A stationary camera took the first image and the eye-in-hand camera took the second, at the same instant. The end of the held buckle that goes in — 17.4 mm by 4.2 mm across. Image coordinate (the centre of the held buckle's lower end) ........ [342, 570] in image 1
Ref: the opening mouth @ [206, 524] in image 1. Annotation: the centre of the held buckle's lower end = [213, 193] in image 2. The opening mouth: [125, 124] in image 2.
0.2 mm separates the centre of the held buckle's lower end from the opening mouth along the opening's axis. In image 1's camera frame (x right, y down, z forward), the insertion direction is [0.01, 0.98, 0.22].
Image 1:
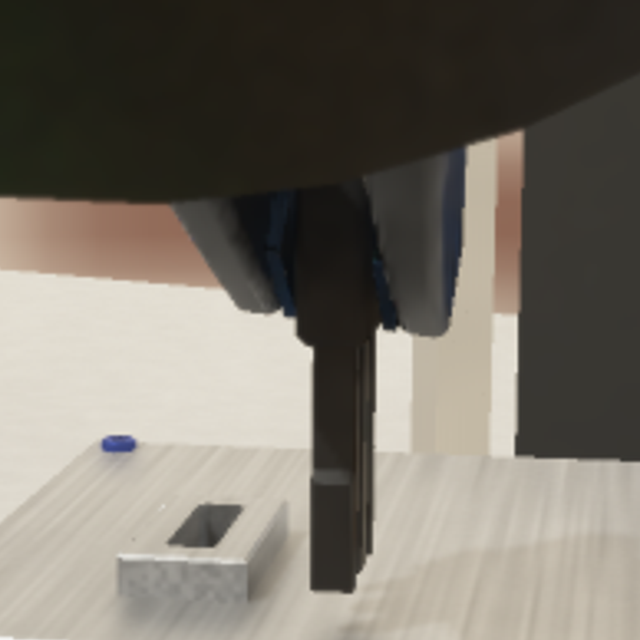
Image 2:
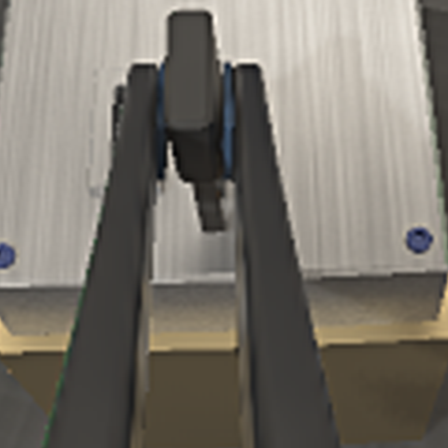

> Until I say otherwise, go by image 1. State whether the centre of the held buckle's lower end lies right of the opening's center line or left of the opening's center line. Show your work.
Leading end at [342, 570], opening at [206, 524]
Gap along the axis ≈ 0.2 mm
Pushed straight in, it lands at [342, 571]
Its miss has a component of 135.4 px right
Scale that way ≈ 9.63 px/mm
Offset = 135.4 / 9.63 = 14.1 mm
Answer: right
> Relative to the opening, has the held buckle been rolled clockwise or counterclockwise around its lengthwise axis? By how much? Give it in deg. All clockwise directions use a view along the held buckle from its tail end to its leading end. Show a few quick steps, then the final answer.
Across its leading end, its midline runs from [321, 569] to [363, 571]
Matched to the opening, that would run from [321, 569] to [363, 571]
So it's rolled about 0°
Answer: 0°
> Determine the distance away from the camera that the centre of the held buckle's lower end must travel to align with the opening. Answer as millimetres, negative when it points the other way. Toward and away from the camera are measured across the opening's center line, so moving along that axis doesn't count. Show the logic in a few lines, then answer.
Image 1: leading end at [342, 570], opening at [206, 524]
Image 2: leading end at [213, 193], opening at [125, 124]
Let g be the gap along the axis, d the offset away from image 1's camera, and s the offset to the right in image 1
s ≈ 14.1 mm
In image 1 it looks -4.6 mm out along the axis: 0.97 g + 0.25 d - 0.01 s = -4.6
In image 2 it looks -16.9 mm out along the axis: 0.53 g + 0.84 d - 0.12 s = -16.9
Solving: g = 0.1 mm, d = -18.2 mm
Answer: 18.2
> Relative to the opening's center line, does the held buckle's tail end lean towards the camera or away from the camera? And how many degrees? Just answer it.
0°
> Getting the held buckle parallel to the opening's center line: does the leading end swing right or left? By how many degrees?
0°
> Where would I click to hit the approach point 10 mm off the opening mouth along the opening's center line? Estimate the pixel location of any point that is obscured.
[206, 434]
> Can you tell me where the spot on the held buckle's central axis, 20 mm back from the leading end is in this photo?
[345, 372]
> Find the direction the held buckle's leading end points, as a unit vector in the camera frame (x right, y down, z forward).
[0.00, 0.98, 0.22]
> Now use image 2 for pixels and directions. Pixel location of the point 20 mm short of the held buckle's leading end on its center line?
[203, 139]
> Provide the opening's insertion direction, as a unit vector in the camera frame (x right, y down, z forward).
[0.11, 0.54, 0.83]
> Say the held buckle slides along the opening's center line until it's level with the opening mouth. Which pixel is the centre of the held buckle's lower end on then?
[213, 194]
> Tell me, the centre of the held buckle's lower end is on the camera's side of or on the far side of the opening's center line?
camera's side
